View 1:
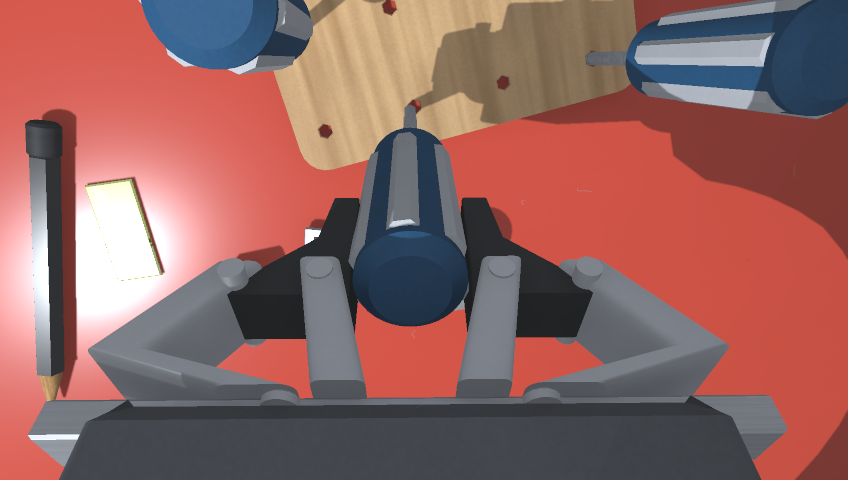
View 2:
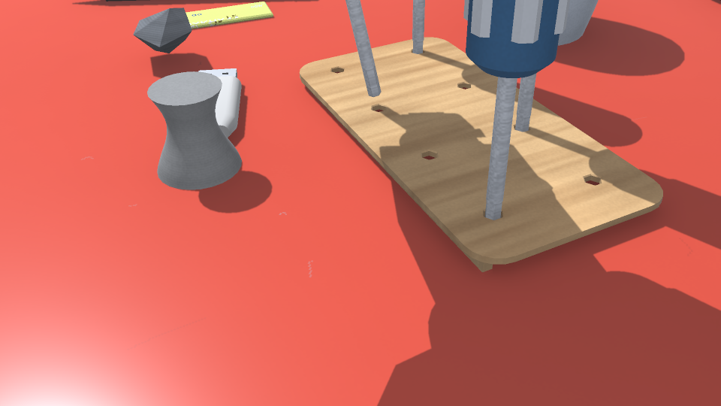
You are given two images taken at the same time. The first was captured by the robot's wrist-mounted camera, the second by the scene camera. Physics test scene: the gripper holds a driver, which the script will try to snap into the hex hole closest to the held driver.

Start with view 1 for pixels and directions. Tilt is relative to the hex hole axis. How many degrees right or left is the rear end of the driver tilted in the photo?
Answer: 4.5° left.
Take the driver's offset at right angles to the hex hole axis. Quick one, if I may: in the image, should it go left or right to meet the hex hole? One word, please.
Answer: right
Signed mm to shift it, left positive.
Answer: -2 mm
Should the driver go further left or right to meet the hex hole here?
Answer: right
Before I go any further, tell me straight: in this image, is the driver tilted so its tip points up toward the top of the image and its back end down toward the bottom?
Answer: Yes
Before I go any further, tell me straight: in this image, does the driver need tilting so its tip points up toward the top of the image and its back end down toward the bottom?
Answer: No
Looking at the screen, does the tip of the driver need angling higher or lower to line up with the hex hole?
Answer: Lower
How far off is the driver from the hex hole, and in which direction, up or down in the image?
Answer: 1 mm down
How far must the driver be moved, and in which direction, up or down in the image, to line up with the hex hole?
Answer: 1 mm up
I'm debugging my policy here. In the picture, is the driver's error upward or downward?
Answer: Downward
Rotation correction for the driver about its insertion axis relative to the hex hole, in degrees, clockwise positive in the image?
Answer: -13.9
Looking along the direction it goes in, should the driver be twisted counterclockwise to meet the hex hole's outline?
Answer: Yes.
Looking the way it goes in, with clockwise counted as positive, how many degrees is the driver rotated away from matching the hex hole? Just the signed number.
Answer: +13.9
